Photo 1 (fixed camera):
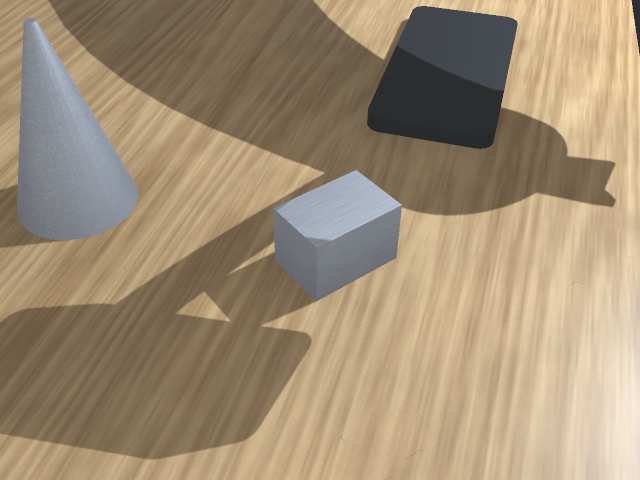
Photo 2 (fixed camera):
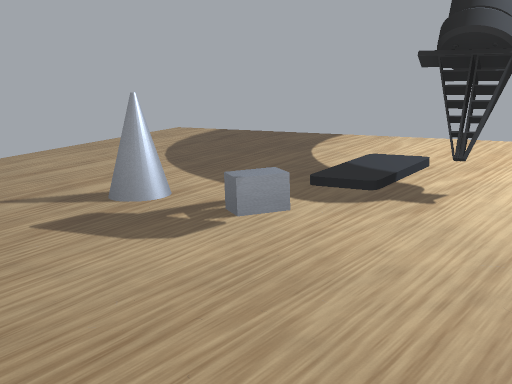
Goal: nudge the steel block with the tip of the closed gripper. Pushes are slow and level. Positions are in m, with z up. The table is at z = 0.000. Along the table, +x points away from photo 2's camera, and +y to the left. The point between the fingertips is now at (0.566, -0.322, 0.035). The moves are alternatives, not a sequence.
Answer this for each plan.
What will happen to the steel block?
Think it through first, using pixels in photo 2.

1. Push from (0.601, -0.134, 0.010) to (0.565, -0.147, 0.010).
Center of mass: (256, 190)
Path: (237, 187) to (252, 195)
Looking along the push, its line passes 0.001 m right of the center of mass.
That leaves almost no lever to turn it.
Answer: It slides along with almost no turn.

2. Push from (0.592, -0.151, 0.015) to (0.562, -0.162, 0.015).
Center of mass: (256, 190)
Path: (256, 184) to (269, 190)
Looking along the push, its line passes 0.012 m left of the center of mass.
Pushing on the left turns it clockwise.
Answer: It slides, and turns clockwise by about 30° (seen from above).

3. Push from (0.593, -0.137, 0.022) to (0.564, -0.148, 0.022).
Center of mass: (256, 190)
Path: (241, 176) to (253, 182)
The line of the push goes through the center of mass.
That leaves almost no lever to turn it.
Answer: It slides along with almost no turn.
